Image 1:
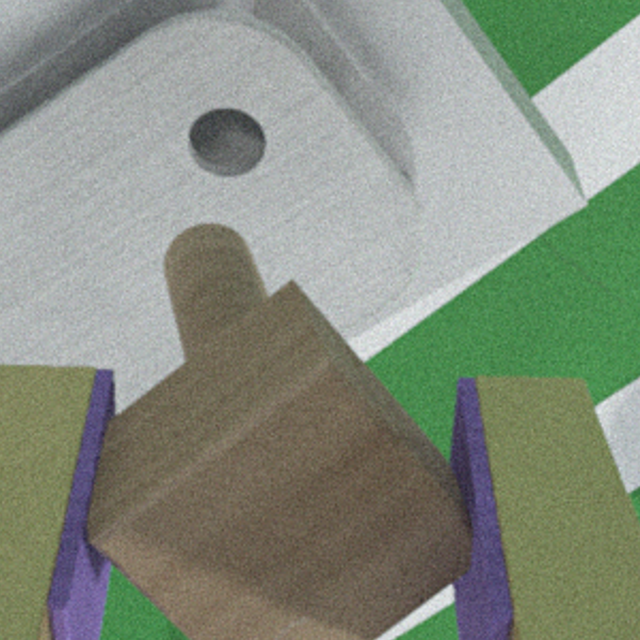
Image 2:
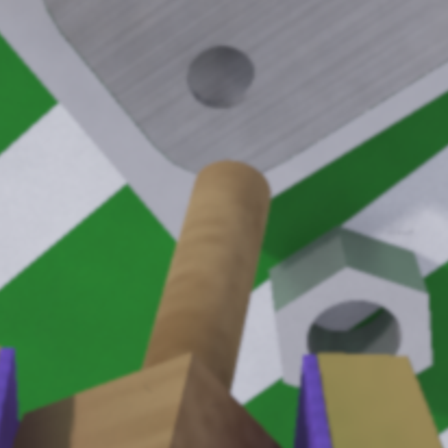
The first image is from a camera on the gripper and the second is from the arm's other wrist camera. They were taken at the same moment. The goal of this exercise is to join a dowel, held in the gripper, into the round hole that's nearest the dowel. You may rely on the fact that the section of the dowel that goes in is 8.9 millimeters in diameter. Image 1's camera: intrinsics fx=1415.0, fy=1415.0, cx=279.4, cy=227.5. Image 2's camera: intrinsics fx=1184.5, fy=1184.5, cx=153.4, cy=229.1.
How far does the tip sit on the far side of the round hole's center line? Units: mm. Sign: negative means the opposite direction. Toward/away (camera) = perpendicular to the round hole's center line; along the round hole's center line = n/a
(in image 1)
-1

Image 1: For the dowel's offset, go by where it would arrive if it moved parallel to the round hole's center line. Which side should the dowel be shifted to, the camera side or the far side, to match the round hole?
The far side, 1 mm.

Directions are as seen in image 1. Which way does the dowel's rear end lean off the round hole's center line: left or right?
Right

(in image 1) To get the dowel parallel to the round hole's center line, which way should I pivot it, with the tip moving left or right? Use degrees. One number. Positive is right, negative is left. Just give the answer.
9.3

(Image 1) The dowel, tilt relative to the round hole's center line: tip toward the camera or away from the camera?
Away

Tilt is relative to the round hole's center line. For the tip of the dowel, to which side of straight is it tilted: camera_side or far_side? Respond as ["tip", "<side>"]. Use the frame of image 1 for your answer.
["tip", "far_side"]

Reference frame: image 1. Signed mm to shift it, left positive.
-1 mm

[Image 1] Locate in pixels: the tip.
[208, 264]

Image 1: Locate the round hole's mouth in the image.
[226, 142]

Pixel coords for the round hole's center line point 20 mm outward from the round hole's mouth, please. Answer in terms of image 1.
[217, 235]

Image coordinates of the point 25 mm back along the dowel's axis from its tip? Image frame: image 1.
[244, 378]

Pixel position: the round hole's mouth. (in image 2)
[221, 77]

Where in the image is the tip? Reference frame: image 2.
[232, 190]

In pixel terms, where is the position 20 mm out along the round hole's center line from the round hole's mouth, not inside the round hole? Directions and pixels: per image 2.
[226, 146]

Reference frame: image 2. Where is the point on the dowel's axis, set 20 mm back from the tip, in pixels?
[201, 317]

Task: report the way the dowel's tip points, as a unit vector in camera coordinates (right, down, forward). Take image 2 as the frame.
[0.20, -0.66, 0.72]

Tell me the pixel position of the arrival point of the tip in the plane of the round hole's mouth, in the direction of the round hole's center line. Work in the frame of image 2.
[224, 88]

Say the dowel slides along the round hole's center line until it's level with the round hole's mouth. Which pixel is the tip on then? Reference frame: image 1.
[222, 131]
